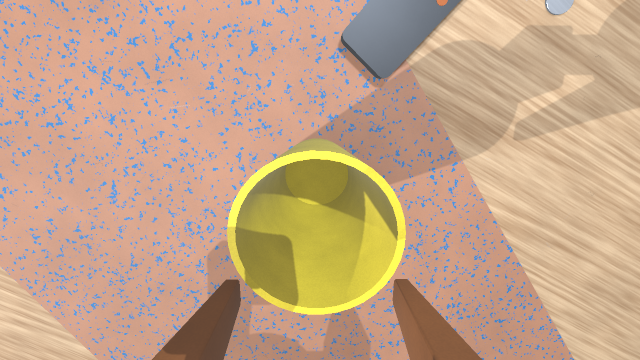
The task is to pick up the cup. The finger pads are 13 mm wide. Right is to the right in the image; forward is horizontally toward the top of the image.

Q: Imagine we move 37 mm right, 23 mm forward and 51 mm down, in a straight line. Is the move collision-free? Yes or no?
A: No

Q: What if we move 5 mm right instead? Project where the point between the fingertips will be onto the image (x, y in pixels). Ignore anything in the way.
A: (327, 290)

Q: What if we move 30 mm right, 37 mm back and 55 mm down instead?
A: (364, 290)
